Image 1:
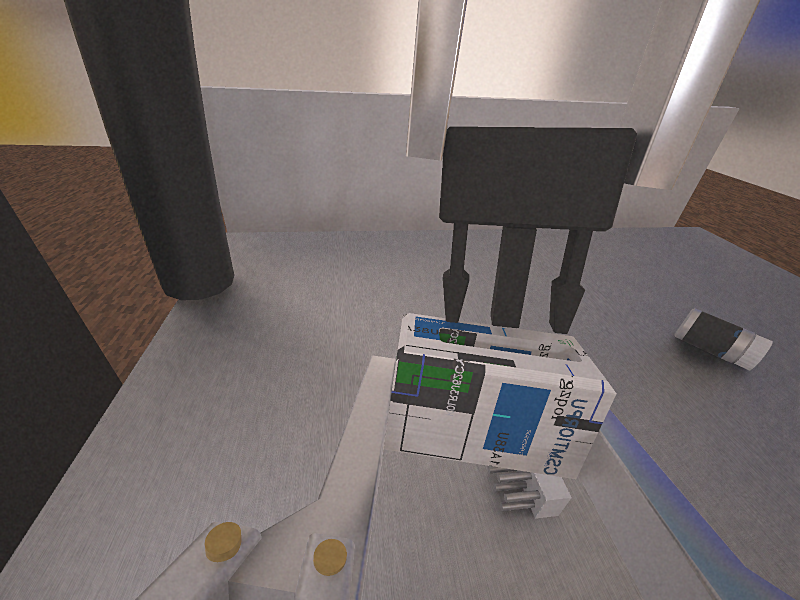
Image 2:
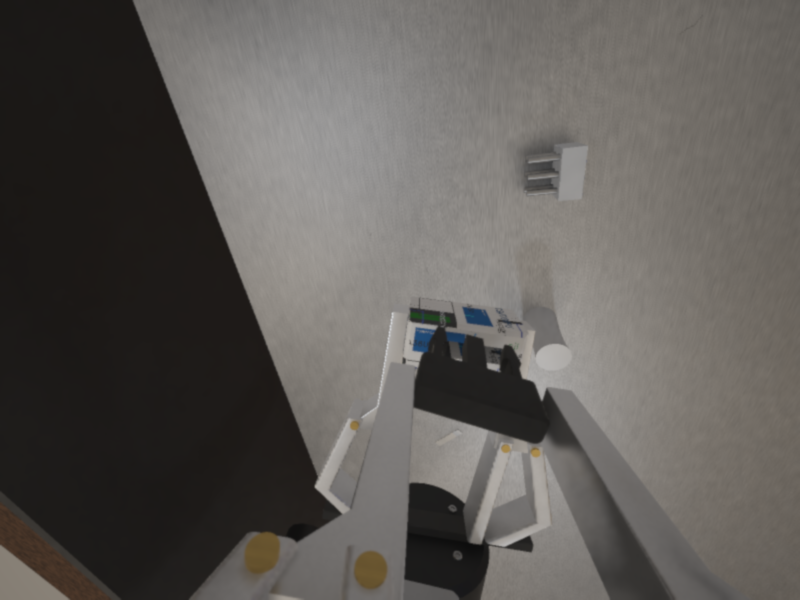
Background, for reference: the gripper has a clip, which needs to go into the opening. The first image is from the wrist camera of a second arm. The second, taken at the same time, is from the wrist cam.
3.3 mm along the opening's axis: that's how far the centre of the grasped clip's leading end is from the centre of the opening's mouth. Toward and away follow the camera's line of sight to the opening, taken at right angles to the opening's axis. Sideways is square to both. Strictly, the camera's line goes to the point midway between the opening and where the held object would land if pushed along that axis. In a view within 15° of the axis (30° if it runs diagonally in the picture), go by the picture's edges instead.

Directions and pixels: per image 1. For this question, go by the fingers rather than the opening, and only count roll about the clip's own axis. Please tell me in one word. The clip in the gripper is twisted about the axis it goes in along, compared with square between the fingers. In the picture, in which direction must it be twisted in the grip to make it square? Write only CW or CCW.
CCW
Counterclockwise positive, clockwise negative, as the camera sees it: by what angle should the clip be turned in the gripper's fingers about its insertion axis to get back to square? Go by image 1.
5°
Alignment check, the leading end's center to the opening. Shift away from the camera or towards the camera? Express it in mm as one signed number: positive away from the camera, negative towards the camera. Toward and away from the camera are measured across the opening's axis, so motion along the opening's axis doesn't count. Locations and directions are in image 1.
-5.7
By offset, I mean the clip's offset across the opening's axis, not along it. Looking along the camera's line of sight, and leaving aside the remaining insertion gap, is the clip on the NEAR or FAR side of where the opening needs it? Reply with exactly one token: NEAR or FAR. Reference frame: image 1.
FAR
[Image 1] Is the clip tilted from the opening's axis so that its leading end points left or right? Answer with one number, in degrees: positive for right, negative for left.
5
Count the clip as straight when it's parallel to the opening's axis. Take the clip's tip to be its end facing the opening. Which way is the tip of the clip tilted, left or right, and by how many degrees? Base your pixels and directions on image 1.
Right, 5 degrees
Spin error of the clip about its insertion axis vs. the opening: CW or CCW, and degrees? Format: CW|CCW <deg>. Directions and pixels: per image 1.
CW 6
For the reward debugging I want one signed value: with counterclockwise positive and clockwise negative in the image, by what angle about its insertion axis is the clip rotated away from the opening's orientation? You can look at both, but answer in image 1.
-6°
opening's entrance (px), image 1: (508, 344)
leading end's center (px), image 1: (503, 322)
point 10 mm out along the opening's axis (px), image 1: (517, 310)
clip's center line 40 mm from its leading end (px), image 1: (528, 170)
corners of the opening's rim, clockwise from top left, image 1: (438, 326), (571, 346), (584, 362), (439, 341)
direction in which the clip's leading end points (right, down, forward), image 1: [-0.02, 0.92, 0.40]
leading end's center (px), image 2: (472, 342)
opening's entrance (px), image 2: (470, 352)
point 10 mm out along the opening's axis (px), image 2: (473, 363)
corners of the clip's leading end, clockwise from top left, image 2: (437, 325), (513, 346), (507, 360), (433, 339)
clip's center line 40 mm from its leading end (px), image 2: (476, 396)
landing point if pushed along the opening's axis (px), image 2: (471, 339)
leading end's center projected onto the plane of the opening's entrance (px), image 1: (501, 332)
